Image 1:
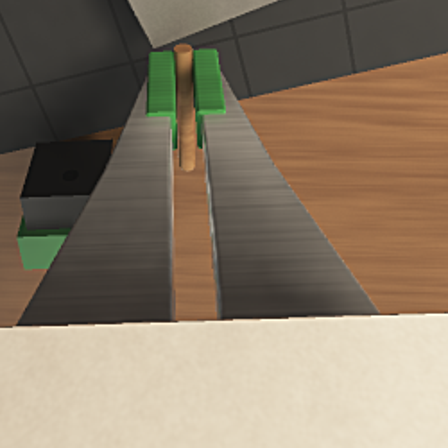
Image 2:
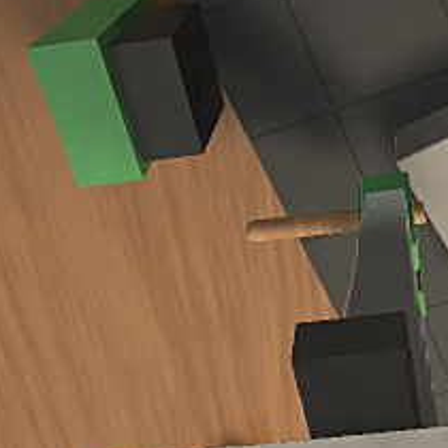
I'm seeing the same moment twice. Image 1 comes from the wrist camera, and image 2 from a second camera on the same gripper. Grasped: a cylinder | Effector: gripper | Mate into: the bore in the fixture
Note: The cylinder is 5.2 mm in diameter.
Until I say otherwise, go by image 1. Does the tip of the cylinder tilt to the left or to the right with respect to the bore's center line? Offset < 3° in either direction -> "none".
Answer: none
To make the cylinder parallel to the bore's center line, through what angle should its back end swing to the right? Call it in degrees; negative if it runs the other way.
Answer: -1
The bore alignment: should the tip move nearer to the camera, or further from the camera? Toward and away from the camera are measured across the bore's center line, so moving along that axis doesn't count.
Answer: Further
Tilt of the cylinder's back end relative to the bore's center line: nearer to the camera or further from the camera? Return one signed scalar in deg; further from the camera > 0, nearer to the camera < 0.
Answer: 0
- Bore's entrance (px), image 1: [70, 175]
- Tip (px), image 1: [187, 169]
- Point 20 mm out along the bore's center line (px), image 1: [62, 125]
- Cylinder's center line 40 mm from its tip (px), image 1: [183, 60]
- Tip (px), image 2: [245, 231]
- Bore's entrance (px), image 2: [198, 86]
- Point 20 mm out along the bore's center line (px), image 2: [286, 74]
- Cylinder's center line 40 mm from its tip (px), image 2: [408, 213]
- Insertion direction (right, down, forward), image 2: [-0.99, 0.13, 0.08]
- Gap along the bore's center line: 2.6 mm
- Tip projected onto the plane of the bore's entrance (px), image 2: [234, 233]
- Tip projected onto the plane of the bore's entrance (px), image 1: [187, 175]
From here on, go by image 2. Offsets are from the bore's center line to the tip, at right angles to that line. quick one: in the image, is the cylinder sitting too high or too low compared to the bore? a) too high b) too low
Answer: b
